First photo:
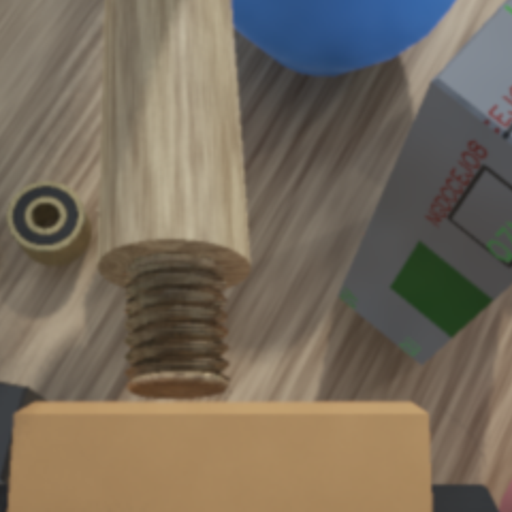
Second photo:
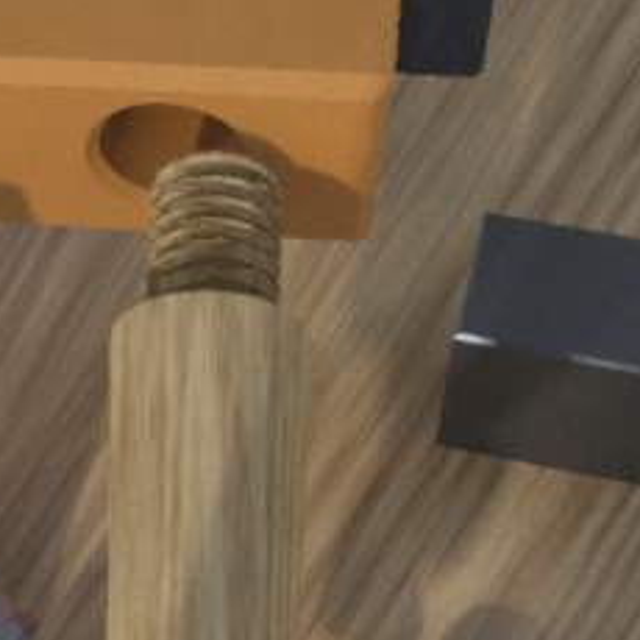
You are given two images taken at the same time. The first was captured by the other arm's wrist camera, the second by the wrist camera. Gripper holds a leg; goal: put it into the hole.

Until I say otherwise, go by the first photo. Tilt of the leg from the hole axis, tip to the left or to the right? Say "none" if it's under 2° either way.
Right

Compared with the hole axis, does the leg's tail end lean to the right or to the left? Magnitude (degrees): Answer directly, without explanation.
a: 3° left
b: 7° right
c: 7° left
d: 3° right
a

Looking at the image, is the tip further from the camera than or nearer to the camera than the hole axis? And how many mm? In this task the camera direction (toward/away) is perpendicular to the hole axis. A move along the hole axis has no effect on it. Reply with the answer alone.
0 mm
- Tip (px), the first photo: (178, 390)
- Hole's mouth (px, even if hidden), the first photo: (217, 416)
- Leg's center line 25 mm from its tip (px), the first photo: (174, 235)
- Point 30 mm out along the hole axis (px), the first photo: (220, 230)
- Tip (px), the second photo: (216, 190)
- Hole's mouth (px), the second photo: (170, 162)
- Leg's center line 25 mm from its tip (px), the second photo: (210, 393)
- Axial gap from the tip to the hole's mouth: 4 mm
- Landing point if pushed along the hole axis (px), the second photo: (219, 160)
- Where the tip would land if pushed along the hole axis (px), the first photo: (177, 415)
